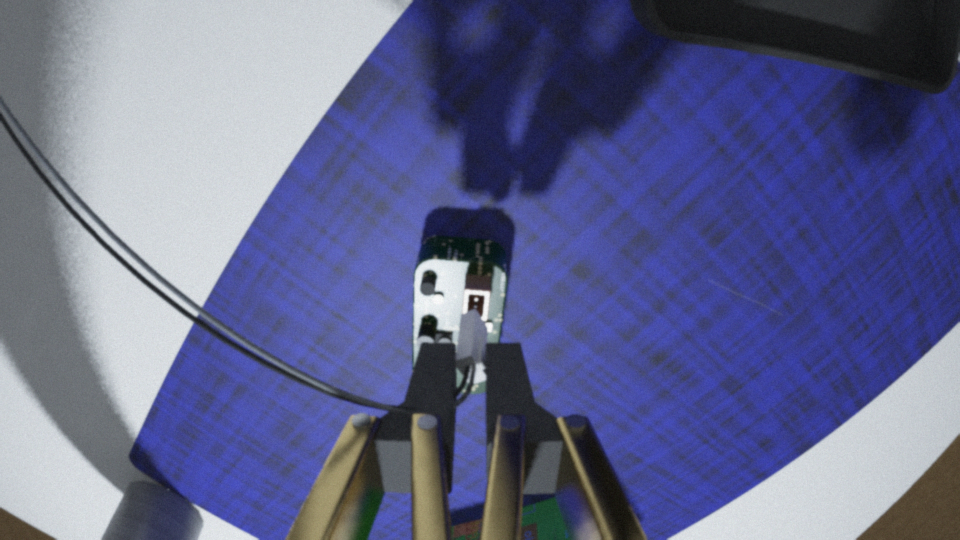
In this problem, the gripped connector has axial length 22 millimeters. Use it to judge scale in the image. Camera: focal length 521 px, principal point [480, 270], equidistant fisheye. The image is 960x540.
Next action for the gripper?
Swing the gripped connector's tail end 4° towards the camera, pivoting on its tip. Twist it 32° clockwise, as seen from its tail end. Move the gripped connector 3 mm away from the camera. Then push it straight in.
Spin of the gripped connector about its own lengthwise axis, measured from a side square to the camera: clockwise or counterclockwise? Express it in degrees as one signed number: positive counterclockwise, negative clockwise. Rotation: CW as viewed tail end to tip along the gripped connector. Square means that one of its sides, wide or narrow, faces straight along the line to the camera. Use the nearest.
32
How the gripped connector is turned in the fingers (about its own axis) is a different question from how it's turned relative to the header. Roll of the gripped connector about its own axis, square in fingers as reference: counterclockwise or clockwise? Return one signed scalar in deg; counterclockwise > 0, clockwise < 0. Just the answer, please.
27
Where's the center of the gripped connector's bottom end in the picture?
[474, 321]
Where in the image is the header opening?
[475, 305]
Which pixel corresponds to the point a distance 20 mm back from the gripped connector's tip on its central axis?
[470, 365]
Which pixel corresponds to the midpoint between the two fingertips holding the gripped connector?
[471, 369]
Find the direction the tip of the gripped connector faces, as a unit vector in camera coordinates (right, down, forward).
[0.05, -0.56, 0.83]
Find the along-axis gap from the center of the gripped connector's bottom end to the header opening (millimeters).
14 mm
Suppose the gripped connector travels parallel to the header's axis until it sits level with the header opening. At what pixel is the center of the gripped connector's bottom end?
[475, 297]
